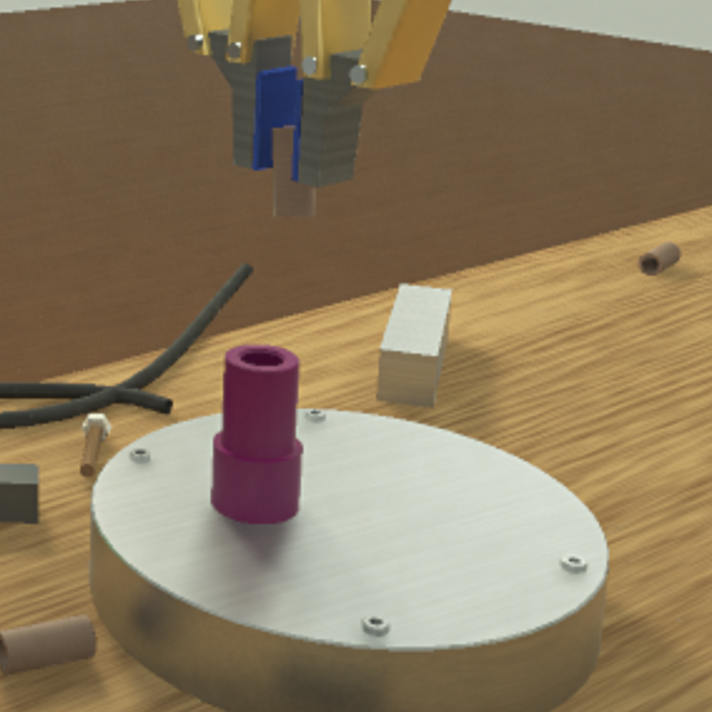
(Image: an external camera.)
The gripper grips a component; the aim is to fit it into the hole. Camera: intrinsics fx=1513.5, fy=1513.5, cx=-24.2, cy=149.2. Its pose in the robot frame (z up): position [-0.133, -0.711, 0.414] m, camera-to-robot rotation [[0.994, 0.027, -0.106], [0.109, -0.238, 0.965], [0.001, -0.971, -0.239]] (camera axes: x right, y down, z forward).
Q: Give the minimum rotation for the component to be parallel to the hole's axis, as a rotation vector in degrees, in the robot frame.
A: [13, 3, 0]

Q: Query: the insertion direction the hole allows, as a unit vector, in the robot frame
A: [0.00, 0.00, -1.00]

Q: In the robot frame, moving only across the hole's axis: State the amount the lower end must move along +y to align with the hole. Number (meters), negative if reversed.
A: -0.0091

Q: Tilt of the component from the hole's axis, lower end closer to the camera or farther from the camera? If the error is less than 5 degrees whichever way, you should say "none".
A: closer

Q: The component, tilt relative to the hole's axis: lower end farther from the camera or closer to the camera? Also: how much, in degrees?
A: closer, 13 degrees

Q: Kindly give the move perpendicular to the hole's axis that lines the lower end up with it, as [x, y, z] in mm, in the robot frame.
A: [-7.3, -9.1, 0.0]

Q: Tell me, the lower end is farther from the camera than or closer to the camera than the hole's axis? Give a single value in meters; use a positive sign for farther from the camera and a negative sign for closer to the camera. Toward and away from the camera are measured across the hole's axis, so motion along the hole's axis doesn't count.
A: 0.0097

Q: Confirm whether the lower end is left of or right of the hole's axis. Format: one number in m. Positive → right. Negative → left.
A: 0.0063

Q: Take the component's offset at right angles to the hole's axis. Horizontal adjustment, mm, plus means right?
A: -6.3 mm
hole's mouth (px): (262, 357)
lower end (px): (294, 216)
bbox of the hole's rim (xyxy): [240, 349, 283, 365]
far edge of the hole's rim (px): (262, 349)
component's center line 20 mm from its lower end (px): (292, 139)
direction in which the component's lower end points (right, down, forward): [0.02, 1.00, 0.00]
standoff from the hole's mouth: 0.0360 m
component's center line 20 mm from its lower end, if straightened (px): (298, 141)
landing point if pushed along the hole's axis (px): (287, 345)
